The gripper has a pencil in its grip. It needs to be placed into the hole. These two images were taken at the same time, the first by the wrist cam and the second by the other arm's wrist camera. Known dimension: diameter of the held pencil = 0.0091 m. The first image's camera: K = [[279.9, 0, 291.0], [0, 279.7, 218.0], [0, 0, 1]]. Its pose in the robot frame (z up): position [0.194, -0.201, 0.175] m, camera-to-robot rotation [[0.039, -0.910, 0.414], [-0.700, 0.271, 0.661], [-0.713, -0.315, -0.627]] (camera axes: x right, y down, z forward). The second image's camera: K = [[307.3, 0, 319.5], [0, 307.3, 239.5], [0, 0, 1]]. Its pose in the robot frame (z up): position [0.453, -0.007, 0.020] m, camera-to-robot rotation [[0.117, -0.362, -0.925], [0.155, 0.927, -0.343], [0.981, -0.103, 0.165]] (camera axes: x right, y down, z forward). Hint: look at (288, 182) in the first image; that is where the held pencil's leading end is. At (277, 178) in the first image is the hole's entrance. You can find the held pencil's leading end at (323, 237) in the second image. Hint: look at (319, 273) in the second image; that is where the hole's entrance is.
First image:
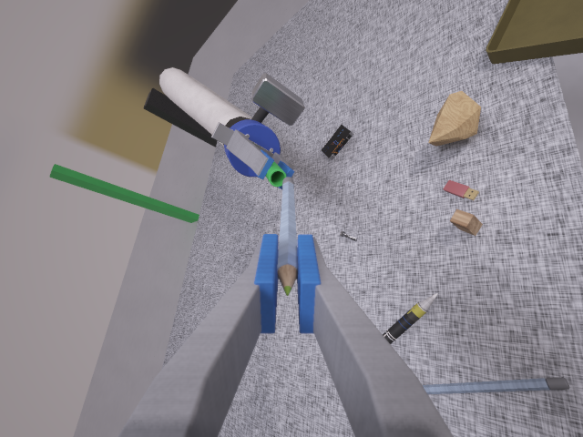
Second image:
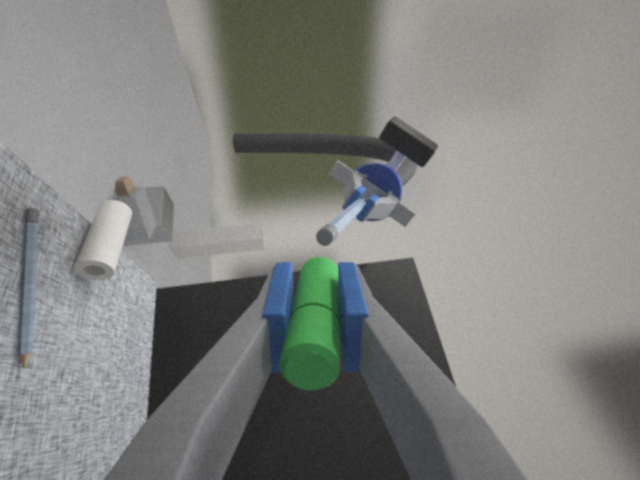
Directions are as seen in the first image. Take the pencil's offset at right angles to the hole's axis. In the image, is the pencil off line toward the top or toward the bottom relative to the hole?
Toward the top
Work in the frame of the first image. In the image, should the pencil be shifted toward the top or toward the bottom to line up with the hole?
Toward the bottom
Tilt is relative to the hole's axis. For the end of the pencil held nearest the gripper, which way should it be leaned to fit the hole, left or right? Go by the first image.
right
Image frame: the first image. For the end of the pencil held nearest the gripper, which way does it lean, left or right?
left
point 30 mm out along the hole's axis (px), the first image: (286, 188)
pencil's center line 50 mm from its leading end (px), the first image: (288, 203)
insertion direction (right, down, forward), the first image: [-0.26, -0.39, 0.88]
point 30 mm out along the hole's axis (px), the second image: (323, 245)
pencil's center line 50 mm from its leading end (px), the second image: (343, 219)
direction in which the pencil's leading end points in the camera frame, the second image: [-0.27, 0.25, -0.93]
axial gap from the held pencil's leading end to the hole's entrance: 28.4 mm
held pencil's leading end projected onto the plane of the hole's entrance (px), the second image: (321, 263)
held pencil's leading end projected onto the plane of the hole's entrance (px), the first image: (280, 173)
